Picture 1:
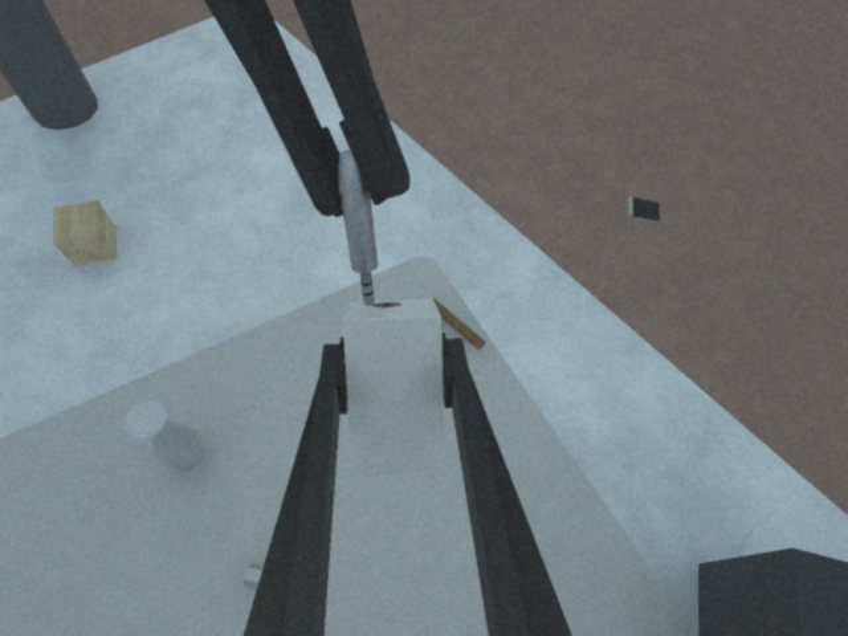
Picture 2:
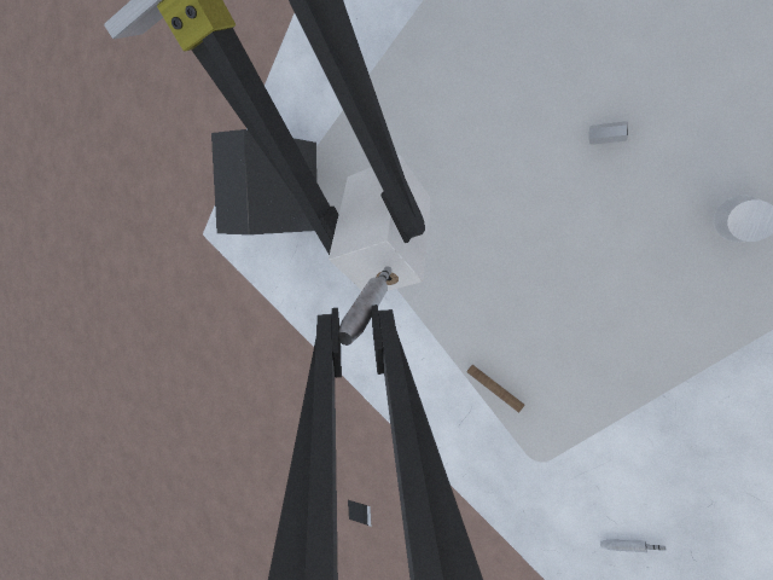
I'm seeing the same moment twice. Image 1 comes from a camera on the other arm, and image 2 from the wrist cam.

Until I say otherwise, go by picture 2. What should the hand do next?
Tilt the gripped item's rear end 13° to the right and 22° further from the camera, pivoting on its tip. Shift the gripped item 8.9 mm further from the camera. Then push it straight in.
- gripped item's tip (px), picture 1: (369, 303)
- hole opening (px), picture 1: (386, 304)
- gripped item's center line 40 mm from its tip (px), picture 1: (353, 183)
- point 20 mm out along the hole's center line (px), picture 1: (383, 243)
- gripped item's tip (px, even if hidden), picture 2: (388, 269)
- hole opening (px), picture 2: (387, 278)
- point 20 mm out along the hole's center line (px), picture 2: (381, 318)
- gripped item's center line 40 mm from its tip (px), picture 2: (353, 324)
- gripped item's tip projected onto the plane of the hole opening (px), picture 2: (388, 265)
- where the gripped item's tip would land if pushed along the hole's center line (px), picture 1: (369, 309)
